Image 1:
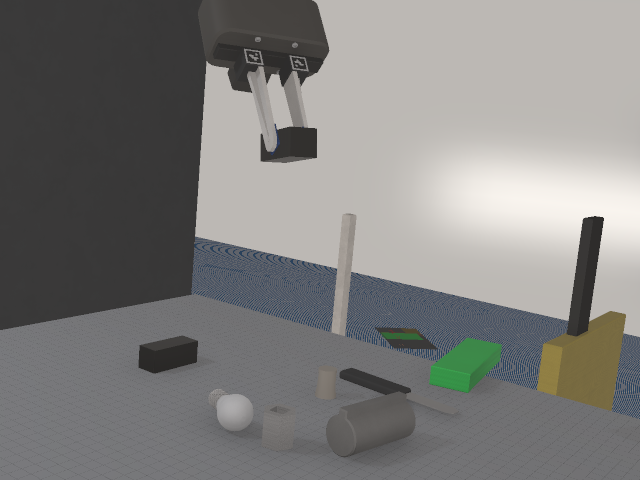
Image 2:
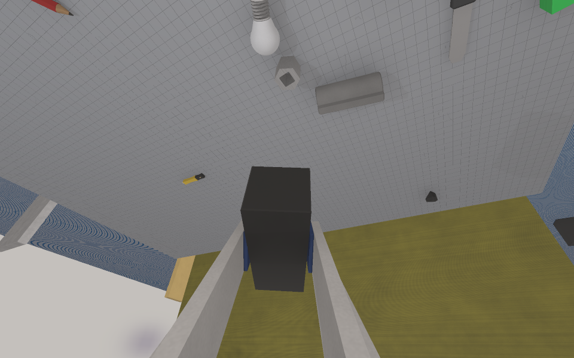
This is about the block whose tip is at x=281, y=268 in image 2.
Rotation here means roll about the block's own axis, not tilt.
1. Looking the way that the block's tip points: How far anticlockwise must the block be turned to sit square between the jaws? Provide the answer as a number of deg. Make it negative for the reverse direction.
2

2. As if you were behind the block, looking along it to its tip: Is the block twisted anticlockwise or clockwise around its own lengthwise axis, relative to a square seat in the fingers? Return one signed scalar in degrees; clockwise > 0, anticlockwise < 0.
2
